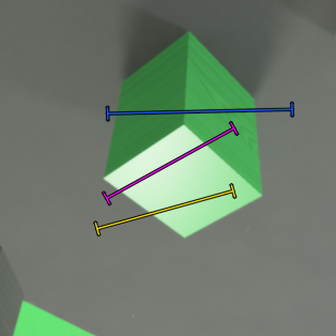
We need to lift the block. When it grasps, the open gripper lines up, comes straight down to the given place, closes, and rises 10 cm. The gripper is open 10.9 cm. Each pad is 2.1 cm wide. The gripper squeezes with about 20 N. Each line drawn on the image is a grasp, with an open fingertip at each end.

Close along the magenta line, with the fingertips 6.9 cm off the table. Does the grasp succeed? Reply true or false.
true
